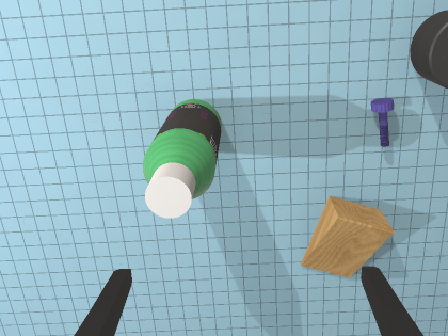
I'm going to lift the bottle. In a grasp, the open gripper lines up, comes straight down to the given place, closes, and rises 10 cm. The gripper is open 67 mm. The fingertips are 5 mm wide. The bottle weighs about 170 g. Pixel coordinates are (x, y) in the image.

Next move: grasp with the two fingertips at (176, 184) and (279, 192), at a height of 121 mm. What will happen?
A finger hits the bottle on the way in.
